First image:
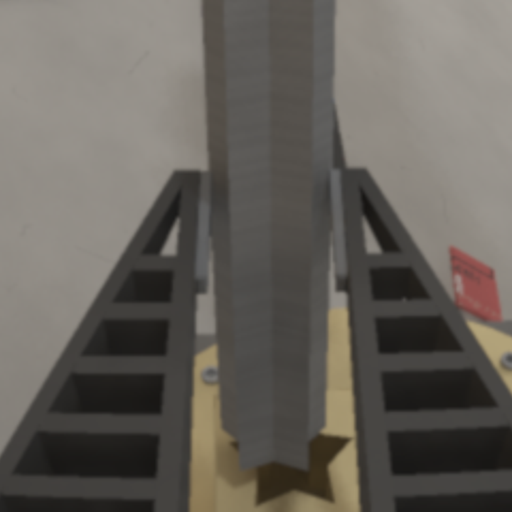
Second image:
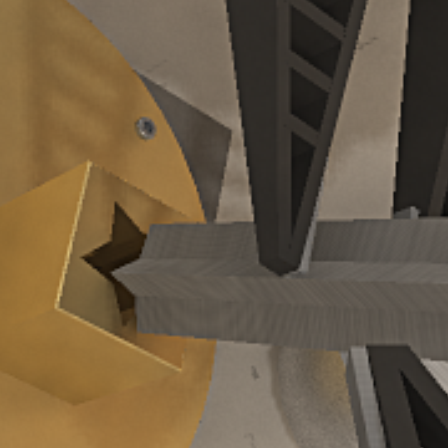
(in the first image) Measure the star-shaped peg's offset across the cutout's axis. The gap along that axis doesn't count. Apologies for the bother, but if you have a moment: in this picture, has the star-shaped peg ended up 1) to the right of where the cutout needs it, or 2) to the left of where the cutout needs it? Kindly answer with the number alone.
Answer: 2

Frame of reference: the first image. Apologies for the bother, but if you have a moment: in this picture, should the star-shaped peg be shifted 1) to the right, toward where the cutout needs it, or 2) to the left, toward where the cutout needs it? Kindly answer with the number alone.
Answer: 1

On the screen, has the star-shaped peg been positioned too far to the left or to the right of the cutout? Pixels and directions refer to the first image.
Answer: It has been positioned too far to the left.

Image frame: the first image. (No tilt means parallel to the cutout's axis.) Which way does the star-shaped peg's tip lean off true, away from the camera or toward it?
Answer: Toward

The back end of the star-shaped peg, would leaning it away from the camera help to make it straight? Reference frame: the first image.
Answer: No

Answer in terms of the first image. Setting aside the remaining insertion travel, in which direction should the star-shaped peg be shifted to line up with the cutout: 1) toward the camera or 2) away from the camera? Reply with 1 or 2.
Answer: 1

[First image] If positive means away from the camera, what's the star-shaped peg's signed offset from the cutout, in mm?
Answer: +2.3 mm

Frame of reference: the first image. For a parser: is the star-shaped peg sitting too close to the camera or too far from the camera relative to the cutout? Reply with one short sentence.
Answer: It is too far from the camera.
